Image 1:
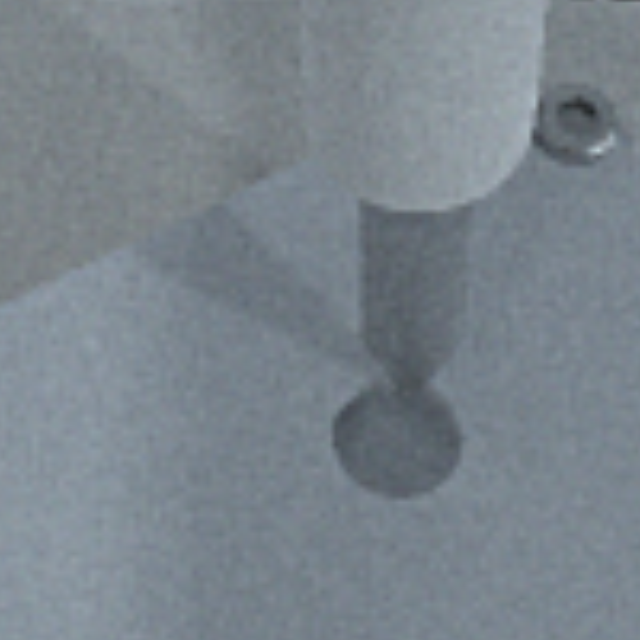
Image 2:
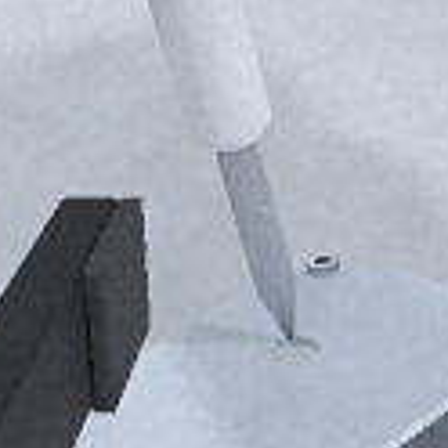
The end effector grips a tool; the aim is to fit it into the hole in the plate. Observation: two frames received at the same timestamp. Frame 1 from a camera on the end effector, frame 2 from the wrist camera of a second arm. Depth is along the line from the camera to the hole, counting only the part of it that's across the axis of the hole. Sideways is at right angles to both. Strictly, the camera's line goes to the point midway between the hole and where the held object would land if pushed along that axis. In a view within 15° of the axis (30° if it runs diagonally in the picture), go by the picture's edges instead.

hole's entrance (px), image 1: (397, 436)
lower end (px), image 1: (410, 391)
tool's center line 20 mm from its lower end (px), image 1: (415, 232)
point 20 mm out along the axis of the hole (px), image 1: (447, 298)
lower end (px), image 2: (291, 339)
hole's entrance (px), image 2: (292, 350)
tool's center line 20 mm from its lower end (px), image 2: (255, 212)
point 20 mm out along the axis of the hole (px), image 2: (274, 221)
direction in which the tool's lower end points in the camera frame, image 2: [0.20, 0.88, 0.43]
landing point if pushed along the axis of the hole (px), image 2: (291, 340)
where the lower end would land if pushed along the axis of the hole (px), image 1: (409, 392)

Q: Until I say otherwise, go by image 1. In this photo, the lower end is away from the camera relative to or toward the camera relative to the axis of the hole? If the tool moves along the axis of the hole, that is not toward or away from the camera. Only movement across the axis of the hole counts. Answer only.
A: away

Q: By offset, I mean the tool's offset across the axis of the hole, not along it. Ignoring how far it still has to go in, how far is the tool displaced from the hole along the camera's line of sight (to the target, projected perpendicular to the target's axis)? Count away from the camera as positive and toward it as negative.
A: +2.8 mm

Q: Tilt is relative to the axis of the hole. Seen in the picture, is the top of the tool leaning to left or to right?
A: left

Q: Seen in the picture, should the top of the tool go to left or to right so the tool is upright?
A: right

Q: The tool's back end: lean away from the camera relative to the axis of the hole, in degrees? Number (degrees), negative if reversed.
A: 0.4

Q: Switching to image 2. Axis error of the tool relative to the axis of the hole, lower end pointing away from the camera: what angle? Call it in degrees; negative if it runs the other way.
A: -1.2

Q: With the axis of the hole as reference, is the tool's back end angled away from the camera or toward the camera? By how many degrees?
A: away, 1.2°

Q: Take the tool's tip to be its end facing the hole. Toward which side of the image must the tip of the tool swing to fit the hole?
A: Left
